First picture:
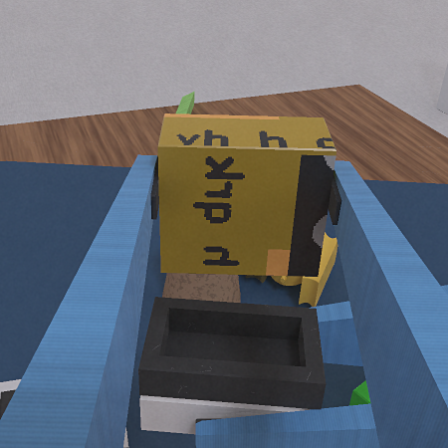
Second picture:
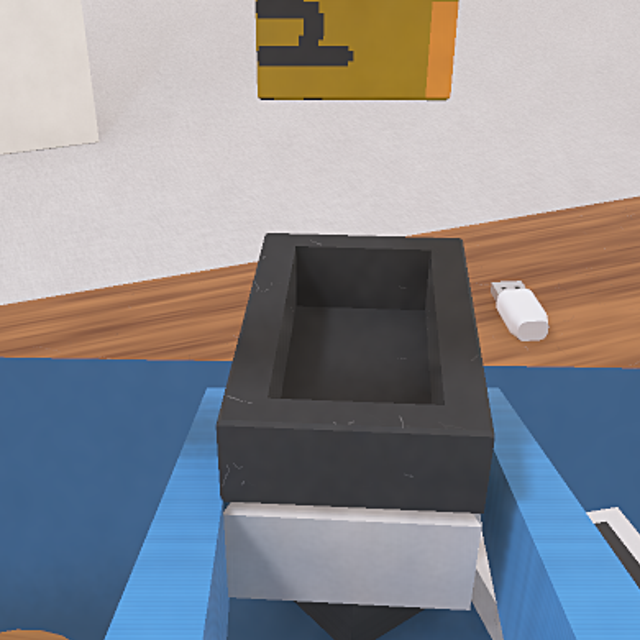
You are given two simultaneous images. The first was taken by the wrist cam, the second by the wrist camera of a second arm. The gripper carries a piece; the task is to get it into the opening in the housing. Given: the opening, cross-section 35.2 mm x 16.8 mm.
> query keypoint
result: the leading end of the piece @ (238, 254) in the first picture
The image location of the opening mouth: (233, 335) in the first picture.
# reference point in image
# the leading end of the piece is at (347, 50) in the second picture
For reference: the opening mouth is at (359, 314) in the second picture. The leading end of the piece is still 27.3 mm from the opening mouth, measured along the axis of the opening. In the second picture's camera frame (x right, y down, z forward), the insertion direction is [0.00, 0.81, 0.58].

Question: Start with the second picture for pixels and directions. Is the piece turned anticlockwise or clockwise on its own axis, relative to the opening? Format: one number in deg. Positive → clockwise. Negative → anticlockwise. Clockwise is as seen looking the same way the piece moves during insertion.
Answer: -3
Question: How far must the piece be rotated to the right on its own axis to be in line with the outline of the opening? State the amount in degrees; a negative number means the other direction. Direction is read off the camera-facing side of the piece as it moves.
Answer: -3
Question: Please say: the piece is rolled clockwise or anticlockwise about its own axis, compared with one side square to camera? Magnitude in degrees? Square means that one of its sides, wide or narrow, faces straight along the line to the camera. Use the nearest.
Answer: 2° anticlockwise
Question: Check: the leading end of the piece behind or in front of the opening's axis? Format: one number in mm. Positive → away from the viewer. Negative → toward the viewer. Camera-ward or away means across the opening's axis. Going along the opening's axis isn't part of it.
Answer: 0.2
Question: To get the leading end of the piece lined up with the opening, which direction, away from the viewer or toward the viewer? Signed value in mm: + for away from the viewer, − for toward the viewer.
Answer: -0.2
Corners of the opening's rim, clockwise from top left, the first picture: (168, 307), (301, 317), (306, 367), (159, 355)
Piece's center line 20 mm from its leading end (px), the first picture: (242, 177)
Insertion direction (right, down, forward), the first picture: [-0.03, 0.87, 0.50]
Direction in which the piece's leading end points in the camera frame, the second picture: [0.00, 0.82, 0.58]
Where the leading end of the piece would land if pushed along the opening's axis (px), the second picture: (340, 312)
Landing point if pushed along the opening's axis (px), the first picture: (232, 341)
